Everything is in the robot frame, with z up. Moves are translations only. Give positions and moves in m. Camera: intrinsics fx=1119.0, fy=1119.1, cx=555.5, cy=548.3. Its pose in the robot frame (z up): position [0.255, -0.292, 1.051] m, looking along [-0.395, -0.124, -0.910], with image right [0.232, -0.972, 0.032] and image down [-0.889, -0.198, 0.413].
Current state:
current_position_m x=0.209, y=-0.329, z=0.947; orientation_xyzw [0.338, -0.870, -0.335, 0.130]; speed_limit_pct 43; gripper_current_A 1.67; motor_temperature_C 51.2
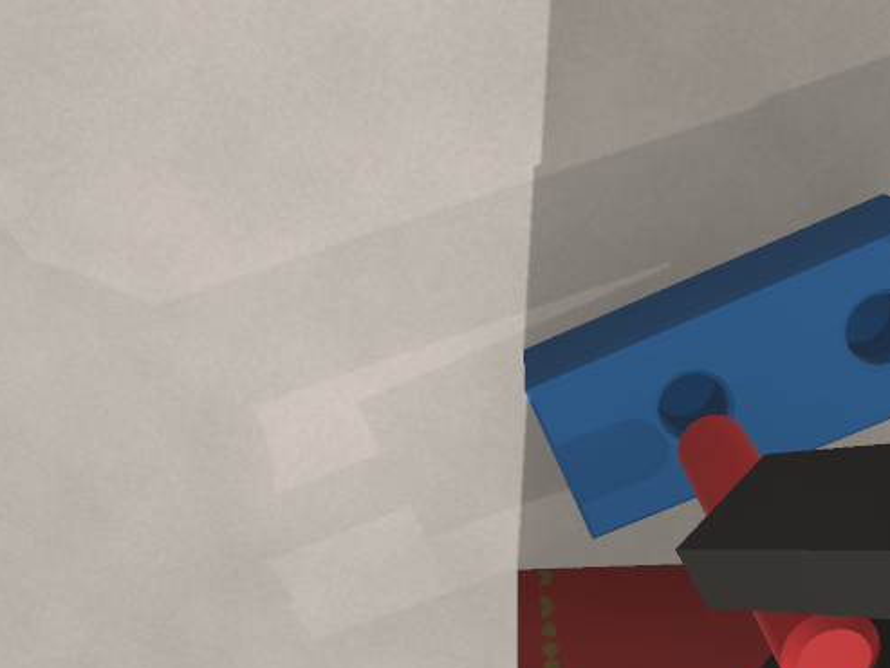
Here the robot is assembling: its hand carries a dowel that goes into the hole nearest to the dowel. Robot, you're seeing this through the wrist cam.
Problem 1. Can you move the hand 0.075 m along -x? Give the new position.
x=0.134, y=-0.329, z=0.947
